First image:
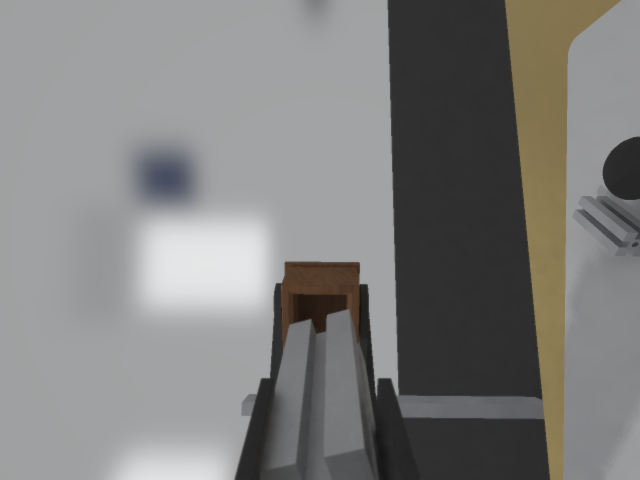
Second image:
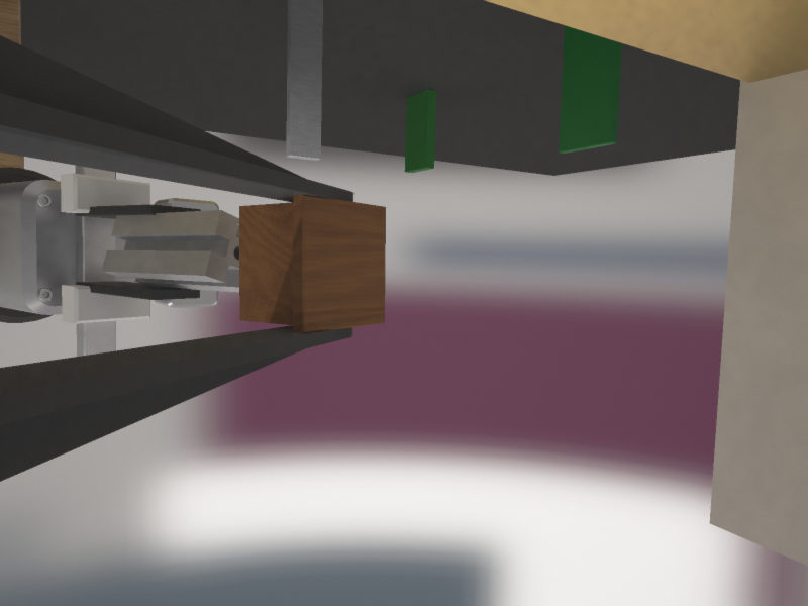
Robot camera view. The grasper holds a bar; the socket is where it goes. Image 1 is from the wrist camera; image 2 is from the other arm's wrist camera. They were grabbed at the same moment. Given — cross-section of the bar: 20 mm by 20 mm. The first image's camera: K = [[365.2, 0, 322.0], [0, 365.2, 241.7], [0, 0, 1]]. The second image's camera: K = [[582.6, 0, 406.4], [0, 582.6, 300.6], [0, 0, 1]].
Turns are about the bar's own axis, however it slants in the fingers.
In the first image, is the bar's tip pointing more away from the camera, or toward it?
away

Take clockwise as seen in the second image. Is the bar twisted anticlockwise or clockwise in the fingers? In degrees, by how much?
clockwise, 17°

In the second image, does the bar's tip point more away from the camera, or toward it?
toward

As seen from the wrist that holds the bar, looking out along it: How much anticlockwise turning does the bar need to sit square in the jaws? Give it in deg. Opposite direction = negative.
-17
